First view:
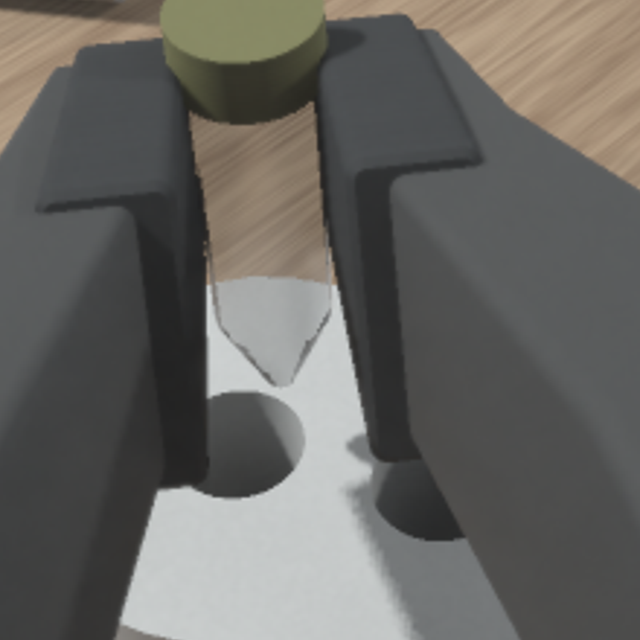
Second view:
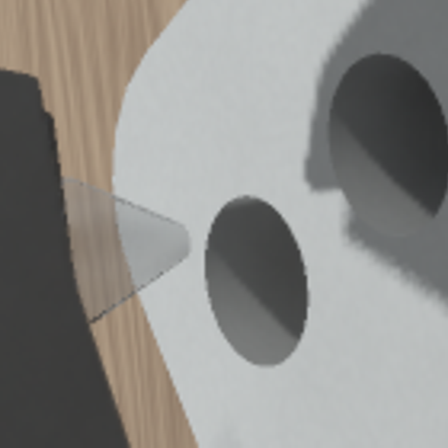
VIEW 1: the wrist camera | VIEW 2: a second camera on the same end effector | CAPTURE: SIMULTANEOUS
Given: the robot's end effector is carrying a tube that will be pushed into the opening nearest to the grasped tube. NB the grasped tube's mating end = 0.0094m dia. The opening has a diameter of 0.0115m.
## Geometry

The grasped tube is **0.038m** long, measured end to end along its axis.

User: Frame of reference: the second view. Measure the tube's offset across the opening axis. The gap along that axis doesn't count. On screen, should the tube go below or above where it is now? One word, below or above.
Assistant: below
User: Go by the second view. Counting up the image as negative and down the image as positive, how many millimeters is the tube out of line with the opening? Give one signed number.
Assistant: -3.1 mm
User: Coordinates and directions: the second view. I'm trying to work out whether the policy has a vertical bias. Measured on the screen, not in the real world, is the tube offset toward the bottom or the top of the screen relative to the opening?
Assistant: Top
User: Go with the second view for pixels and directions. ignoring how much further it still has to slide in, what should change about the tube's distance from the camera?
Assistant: make it farther
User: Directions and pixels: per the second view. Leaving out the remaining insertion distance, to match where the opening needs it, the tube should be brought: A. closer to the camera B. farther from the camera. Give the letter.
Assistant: B
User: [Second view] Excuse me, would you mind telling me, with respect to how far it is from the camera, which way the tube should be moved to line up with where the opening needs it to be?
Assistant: Farther from the camera
